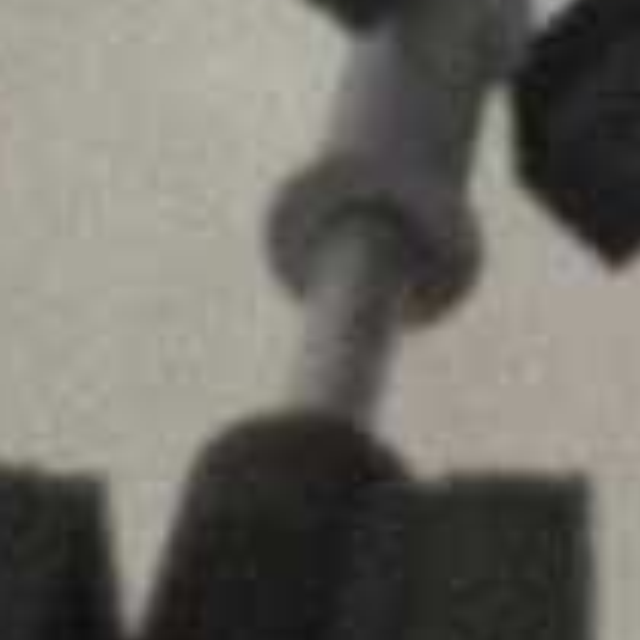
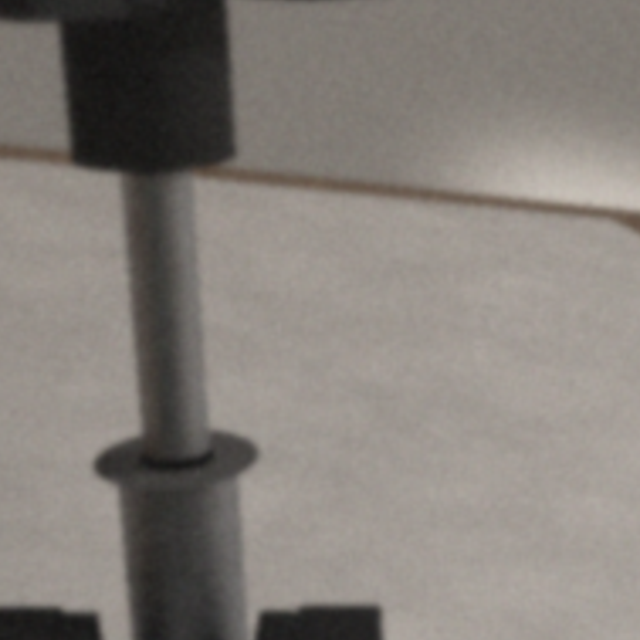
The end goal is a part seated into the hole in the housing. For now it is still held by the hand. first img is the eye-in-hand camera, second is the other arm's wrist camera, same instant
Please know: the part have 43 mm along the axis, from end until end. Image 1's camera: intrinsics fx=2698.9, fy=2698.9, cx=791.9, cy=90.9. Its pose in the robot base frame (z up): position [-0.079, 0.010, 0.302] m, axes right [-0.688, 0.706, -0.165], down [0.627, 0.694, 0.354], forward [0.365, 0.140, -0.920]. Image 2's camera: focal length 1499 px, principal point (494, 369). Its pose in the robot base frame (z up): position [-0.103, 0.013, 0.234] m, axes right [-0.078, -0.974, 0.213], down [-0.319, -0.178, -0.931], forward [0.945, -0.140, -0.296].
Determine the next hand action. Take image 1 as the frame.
It's lined up and straight, so guide it straight in.
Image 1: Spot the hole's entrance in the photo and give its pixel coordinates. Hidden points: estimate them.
(373, 244)
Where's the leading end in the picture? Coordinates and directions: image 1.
(373, 245)
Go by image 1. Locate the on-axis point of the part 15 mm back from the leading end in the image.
(317, 456)
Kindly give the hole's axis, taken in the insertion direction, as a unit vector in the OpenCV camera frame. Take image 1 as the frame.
[0.01, -0.50, 0.87]
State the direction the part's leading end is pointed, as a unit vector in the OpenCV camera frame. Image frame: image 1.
[0.01, -0.50, 0.87]
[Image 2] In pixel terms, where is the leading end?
(177, 456)
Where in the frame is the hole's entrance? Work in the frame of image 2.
(176, 458)
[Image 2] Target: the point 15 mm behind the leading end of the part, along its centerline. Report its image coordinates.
(158, 210)
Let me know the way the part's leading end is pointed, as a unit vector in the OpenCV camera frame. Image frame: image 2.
[0.00, 0.95, 0.31]
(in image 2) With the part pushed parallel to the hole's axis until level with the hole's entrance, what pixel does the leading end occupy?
(177, 458)
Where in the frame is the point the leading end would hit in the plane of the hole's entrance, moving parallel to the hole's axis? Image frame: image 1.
(373, 243)
